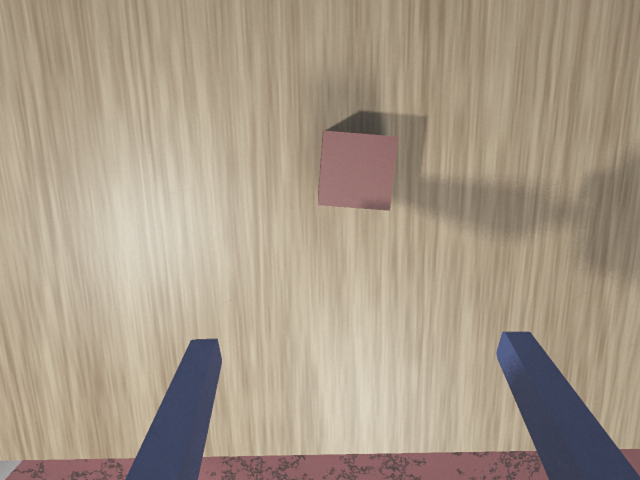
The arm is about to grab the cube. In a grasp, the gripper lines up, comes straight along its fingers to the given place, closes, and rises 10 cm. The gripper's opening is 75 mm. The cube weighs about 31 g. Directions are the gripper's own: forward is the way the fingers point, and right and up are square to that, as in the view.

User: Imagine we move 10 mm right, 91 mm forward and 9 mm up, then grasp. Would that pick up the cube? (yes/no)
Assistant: no

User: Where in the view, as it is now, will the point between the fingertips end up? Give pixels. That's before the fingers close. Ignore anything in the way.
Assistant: (364, 172)

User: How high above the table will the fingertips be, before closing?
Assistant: 36 mm

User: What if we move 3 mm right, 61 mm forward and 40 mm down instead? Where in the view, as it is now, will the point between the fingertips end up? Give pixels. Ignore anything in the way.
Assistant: (352, 304)

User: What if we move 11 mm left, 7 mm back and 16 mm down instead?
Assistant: (320, 407)

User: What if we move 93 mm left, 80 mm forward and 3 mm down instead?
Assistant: (126, 213)
